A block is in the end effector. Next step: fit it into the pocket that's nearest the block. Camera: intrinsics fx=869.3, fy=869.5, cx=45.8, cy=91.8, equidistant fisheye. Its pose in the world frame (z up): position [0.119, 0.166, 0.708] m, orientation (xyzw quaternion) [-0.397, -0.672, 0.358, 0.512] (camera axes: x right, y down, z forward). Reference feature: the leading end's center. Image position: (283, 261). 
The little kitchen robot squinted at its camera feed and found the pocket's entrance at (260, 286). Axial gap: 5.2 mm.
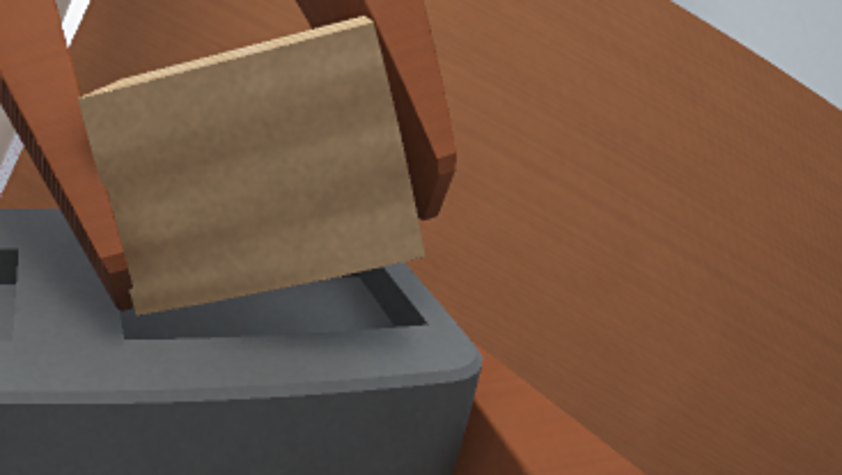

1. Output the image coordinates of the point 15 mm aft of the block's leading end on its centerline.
(246, 108)

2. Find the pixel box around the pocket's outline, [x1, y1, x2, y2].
[109, 242, 429, 340]

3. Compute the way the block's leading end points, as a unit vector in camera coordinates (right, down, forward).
[0.26, 0.96, 0.03]

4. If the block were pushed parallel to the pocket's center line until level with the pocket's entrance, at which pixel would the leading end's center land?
(277, 309)

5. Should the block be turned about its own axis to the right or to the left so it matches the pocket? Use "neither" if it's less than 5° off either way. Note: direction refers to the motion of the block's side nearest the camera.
Right

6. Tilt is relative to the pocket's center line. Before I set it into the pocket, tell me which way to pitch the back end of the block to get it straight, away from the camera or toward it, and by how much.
Toward the camera by 8°

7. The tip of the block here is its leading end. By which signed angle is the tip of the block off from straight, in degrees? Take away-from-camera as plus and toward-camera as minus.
-8°

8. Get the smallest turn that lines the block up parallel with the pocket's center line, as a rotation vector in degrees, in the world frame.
[-17, 8, 5]

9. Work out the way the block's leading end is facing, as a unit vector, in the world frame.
[0.09, 0.65, -0.76]

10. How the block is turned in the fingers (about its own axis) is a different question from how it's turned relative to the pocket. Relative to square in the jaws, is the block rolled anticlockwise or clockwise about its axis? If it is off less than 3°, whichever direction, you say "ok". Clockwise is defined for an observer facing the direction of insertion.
Clockwise

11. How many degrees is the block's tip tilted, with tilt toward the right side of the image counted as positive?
18°

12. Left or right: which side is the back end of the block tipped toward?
Left

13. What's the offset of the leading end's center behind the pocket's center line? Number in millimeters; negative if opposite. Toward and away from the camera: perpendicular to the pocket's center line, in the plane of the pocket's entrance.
-5

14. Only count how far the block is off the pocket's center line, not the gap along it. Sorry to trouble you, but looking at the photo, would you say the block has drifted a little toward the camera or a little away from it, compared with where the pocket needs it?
toward

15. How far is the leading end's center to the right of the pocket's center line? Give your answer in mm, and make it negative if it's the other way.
2

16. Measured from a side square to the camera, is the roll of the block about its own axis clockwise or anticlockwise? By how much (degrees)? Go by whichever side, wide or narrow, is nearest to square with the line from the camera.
7° clockwise

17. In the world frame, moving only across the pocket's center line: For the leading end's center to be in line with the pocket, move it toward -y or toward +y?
-y

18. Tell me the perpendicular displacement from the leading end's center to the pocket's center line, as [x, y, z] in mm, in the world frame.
[-4.8, -1.4, -0.2]
